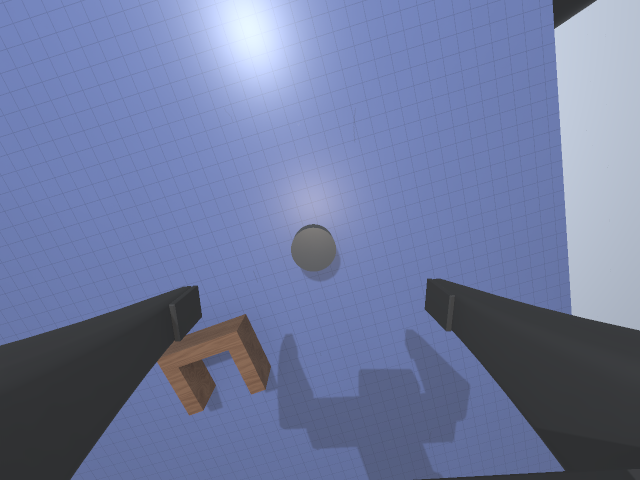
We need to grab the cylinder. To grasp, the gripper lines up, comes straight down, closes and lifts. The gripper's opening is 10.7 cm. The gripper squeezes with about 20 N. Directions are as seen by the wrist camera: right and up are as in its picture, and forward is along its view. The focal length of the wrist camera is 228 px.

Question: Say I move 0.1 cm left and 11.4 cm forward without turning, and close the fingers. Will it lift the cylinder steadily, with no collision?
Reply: No
